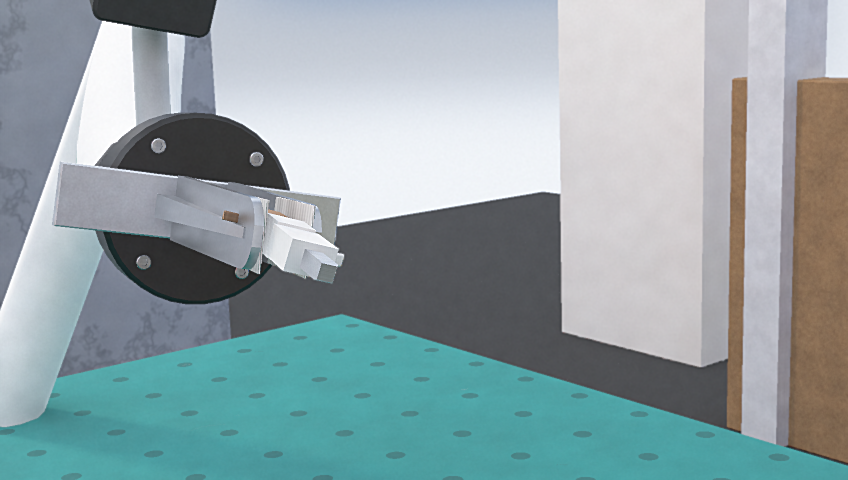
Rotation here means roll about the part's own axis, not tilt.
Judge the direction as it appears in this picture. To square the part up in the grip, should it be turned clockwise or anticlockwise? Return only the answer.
Anticlockwise
